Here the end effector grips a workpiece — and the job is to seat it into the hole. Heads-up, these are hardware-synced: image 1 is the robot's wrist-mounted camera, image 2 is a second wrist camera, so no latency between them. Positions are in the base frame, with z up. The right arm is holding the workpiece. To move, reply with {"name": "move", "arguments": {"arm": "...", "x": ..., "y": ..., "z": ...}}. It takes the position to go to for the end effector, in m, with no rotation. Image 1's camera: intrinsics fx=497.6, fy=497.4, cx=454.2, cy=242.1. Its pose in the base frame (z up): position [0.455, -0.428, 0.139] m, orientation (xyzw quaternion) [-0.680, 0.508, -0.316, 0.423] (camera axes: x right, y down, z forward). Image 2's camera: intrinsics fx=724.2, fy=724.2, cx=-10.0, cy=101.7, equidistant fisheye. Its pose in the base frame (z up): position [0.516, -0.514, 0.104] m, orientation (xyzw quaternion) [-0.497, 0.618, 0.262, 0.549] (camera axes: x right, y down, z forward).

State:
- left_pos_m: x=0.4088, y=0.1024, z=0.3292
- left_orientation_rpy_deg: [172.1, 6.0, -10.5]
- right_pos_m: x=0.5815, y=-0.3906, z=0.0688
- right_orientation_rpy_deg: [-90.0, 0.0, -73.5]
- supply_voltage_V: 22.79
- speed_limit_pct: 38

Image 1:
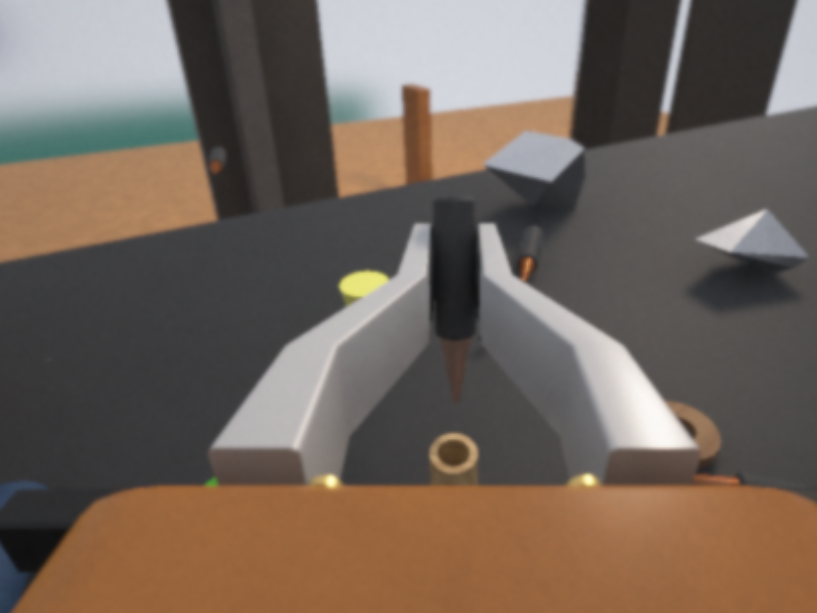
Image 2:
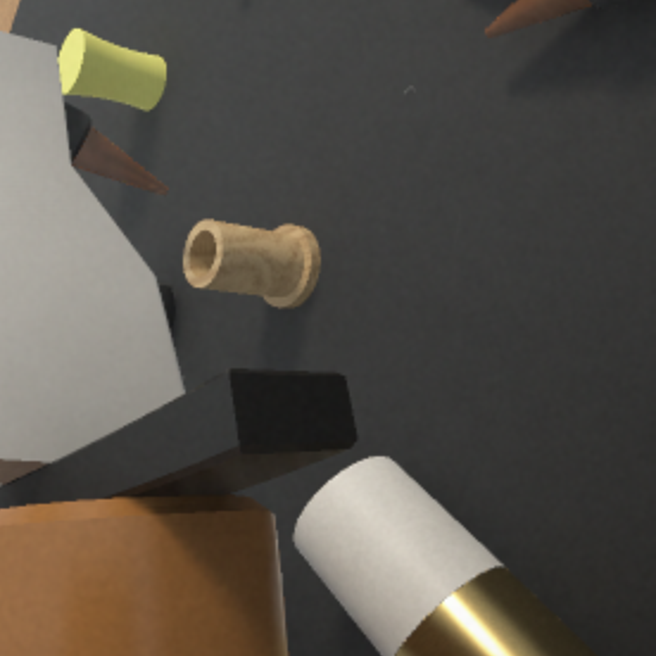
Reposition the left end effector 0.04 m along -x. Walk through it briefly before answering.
Now at x=0.4088, y=0.1024, z=0.3292
Move by x=-0.0400, y=0.0000, z=0.0000
x: 0.4088 - 0.0400 = 0.3688
y: 0.1024 + 0.0000 = 0.1024
z: 0.3292 + 0.0000 = 0.3292
So: {"name": "move", "arguments": {"arm": "left", "x": 0.3688, "y": 0.1024, "z": 0.3292}}

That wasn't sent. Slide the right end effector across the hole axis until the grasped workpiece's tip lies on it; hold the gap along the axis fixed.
{"name": "move", "arguments": {"arm": "right", "x": 0.5693, "y": -0.3934, "z": 0.0688}}
